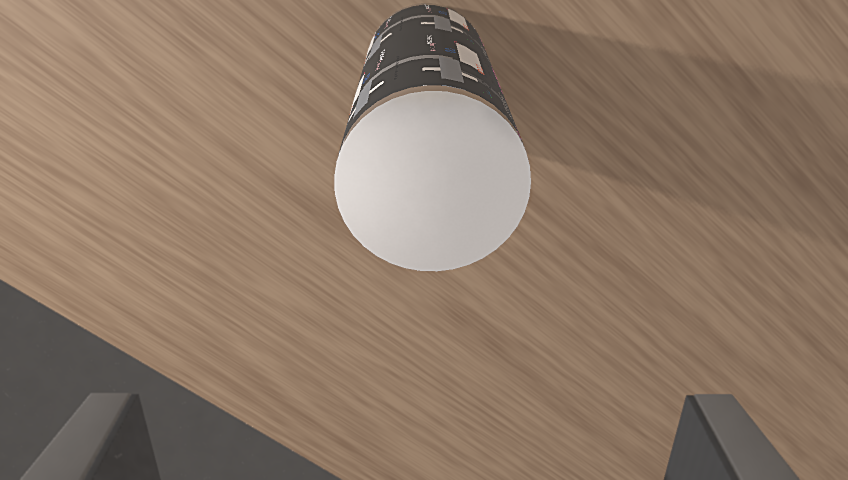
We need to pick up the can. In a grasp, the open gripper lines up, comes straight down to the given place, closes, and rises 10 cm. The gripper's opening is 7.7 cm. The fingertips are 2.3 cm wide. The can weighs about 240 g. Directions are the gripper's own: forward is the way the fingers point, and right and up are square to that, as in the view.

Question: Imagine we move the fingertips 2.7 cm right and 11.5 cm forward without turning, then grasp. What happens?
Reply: A finger hits the can on the way in.

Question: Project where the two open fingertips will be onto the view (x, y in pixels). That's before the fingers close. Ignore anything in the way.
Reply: (377, 160) and (631, 162)

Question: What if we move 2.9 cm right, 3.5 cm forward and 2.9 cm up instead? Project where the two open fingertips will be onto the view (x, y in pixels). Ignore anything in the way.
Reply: (363, 180) and (799, 183)

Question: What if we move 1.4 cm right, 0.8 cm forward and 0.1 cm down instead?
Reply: (260, 419) and (737, 419)

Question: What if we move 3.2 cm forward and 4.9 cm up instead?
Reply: (167, 65) and (661, 69)

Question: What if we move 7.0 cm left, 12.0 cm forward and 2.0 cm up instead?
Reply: (45, 89) and (309, 92)
